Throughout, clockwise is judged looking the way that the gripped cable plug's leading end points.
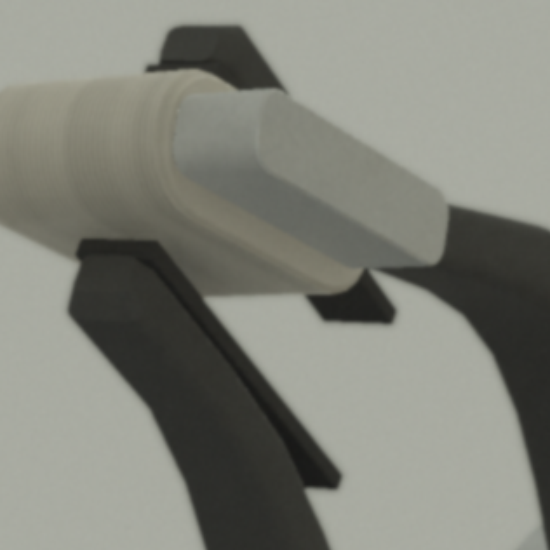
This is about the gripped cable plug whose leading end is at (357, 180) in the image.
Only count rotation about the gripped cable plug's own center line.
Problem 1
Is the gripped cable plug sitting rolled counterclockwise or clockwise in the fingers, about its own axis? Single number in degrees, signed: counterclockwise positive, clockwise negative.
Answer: -15
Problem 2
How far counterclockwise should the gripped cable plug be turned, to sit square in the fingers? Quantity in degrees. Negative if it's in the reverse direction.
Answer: 15
